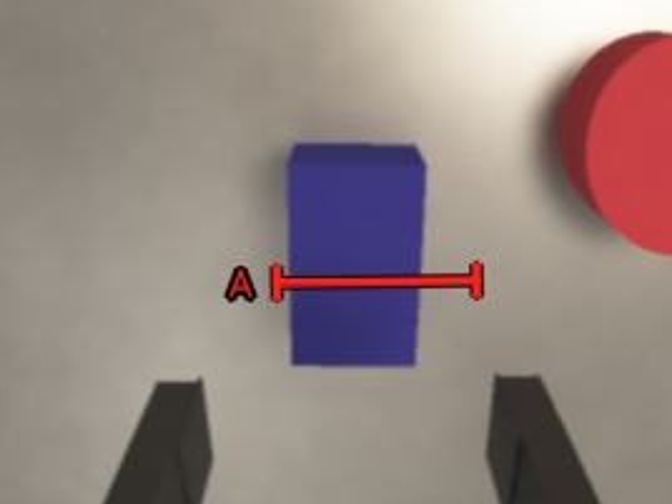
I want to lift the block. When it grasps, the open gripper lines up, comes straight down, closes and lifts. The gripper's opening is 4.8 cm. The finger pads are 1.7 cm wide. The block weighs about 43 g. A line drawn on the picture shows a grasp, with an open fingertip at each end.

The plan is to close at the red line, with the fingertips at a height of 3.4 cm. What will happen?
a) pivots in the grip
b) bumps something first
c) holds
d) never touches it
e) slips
d
